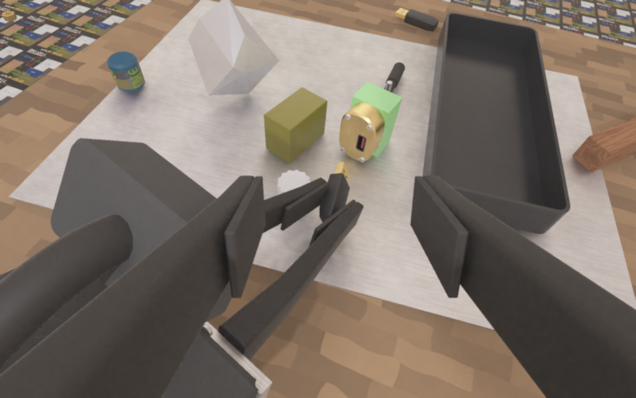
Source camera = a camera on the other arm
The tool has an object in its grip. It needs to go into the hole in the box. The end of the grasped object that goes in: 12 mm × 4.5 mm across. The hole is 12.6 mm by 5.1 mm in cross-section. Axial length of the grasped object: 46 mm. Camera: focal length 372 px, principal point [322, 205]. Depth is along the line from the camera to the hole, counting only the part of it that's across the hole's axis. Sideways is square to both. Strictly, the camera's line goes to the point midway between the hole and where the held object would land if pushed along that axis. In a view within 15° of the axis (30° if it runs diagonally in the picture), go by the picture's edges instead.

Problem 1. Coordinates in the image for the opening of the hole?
[361, 143]
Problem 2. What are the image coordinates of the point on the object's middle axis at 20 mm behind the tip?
[337, 190]
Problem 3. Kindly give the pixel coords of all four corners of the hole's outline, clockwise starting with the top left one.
[359, 135], [365, 138], [362, 151], [356, 148]
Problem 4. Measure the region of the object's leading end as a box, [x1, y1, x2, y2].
[337, 161, 349, 175]
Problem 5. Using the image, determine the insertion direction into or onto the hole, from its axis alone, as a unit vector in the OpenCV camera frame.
[0.55, -0.65, 0.52]
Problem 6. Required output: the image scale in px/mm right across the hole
1.4
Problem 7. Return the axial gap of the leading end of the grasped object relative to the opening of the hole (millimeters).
28 mm
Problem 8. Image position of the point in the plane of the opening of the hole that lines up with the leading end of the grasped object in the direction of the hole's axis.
[364, 145]
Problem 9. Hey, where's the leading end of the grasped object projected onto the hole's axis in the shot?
[340, 166]
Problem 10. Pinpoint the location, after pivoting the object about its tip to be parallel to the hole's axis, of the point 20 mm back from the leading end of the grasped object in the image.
[327, 187]
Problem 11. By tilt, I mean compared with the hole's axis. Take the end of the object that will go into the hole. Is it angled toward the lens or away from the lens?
Away from the lens
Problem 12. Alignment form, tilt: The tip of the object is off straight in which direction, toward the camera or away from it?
The tip is off straight by 9.6° away from the camera.
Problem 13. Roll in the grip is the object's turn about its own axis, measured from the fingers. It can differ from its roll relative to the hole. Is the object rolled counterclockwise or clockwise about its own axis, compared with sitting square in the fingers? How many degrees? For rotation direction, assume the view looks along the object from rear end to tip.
Counterclockwise, 27.2°
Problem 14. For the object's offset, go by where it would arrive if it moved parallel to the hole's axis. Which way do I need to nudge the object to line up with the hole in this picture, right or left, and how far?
Left, 3 mm
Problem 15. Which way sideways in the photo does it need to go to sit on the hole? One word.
left
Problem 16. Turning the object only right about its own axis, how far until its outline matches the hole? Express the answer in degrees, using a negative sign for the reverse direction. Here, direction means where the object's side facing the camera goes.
26.6
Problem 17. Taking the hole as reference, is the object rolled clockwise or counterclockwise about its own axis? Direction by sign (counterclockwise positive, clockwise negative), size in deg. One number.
26.6
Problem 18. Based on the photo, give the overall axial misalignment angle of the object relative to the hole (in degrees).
19.9°
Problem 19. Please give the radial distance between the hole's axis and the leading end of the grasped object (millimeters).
3 mm
